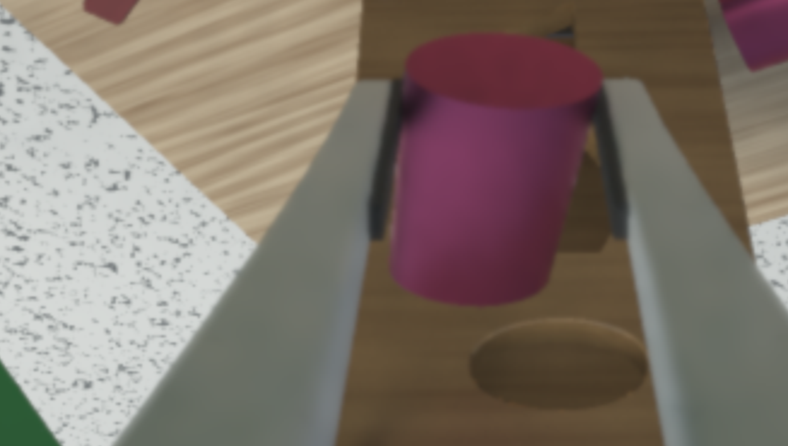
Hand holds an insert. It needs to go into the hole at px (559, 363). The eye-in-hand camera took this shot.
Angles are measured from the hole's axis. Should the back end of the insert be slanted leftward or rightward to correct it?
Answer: It should be slanted leftward.
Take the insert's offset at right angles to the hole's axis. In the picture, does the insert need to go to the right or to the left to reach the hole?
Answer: It needs to go to the right.
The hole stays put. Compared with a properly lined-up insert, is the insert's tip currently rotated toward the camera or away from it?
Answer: The tip is rotated 3.8° away from the camera.
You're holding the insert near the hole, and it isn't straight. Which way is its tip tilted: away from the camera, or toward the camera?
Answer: away
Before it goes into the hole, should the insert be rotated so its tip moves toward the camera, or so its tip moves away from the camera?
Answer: It should be rotated so its tip moves toward the camera.
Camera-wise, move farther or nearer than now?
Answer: Nearer
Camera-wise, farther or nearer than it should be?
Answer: Farther
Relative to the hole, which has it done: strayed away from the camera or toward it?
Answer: away
